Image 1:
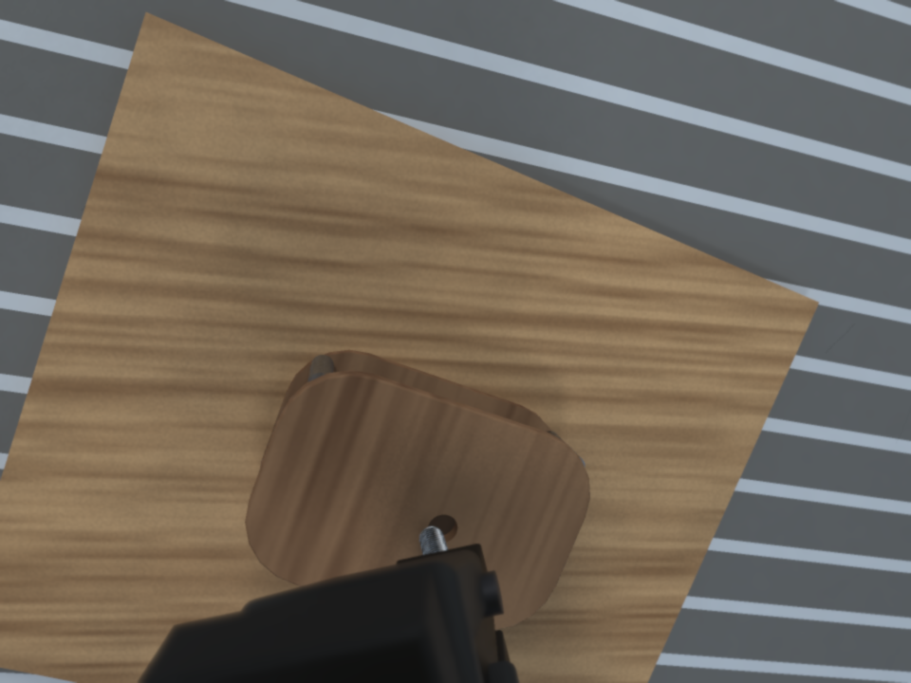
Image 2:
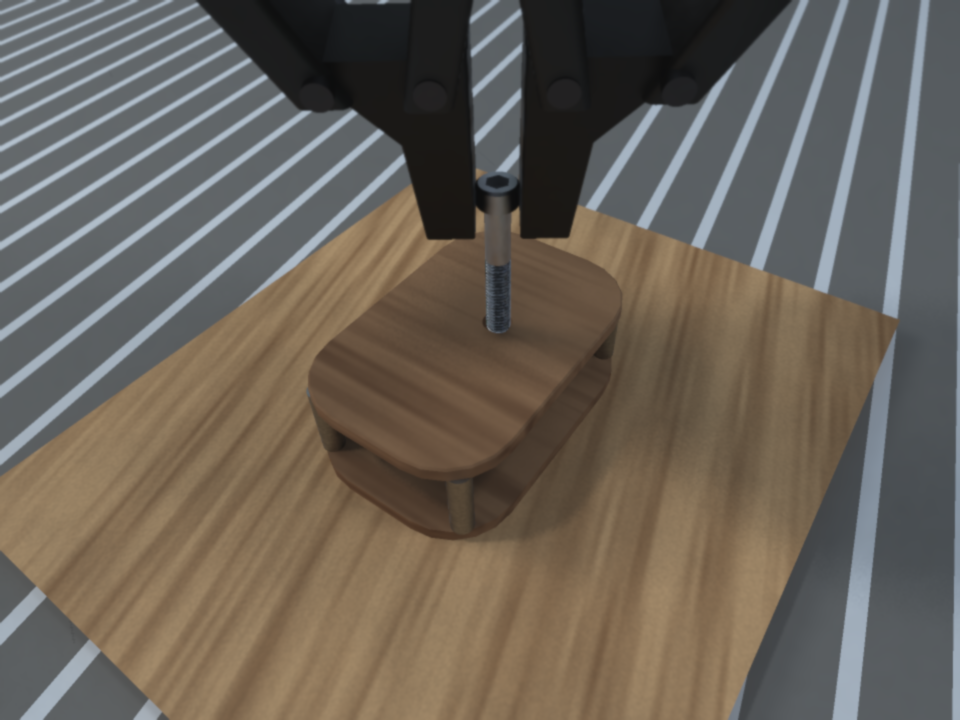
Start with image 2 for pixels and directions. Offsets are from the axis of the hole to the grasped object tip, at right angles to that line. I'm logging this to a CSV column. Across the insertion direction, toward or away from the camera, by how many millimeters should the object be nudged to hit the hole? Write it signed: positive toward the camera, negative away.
-2.7
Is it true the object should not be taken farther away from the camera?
No
